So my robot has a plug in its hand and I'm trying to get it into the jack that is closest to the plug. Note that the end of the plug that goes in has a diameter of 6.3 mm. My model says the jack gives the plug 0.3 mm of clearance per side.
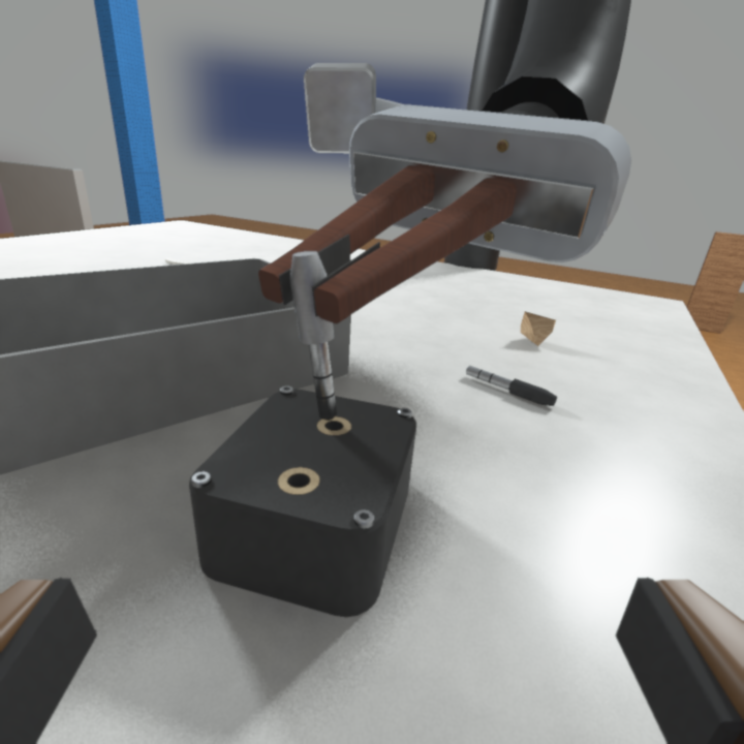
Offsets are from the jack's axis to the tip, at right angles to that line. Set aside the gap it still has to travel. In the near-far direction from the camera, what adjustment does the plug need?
Move it nearer the camera.
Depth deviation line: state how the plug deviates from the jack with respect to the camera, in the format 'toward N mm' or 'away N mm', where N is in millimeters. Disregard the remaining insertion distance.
away 2 mm
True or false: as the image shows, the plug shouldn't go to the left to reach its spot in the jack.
True
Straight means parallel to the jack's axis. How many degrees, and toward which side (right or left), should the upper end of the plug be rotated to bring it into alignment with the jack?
9° to the right
